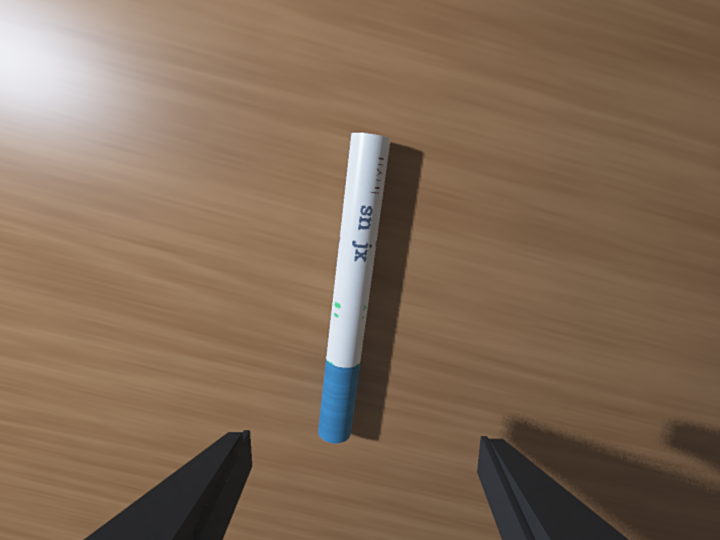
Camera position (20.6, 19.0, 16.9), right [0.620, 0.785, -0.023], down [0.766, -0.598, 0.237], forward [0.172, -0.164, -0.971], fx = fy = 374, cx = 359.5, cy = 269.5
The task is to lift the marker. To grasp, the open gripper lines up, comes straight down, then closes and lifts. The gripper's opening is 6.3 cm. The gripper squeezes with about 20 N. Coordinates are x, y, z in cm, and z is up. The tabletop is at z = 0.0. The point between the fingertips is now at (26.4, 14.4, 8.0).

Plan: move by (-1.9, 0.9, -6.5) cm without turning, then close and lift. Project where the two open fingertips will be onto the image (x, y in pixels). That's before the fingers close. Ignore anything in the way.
(283, 302) and (428, 304)

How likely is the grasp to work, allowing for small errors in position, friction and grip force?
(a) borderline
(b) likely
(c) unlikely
c

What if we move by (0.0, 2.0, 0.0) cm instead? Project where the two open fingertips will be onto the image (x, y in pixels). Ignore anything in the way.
(305, 410) and (539, 415)

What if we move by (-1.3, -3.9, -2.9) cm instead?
(173, 425) and (345, 429)
